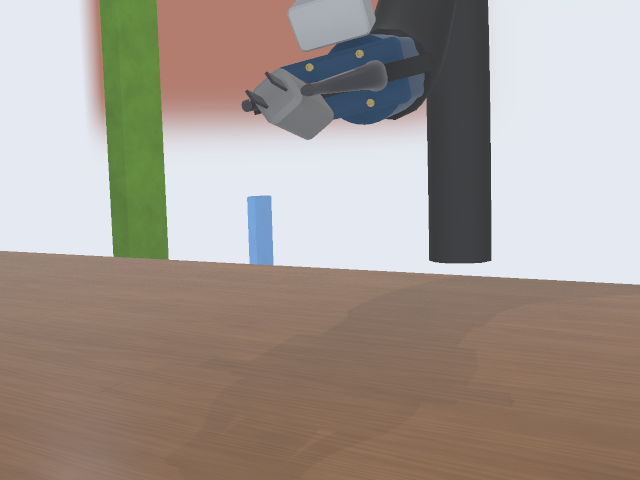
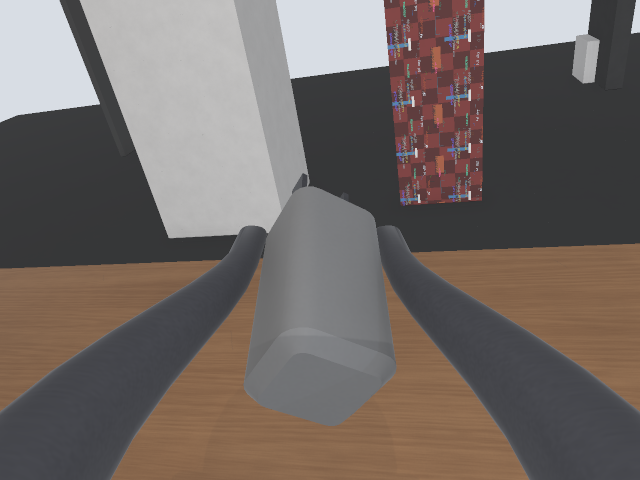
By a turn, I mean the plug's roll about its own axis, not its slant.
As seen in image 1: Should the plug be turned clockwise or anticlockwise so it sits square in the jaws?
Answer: clockwise

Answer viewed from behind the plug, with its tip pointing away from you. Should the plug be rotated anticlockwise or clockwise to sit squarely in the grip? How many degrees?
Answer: anticlockwise, 28 degrees

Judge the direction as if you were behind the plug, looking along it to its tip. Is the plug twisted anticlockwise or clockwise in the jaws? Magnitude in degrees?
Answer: clockwise, 28 degrees
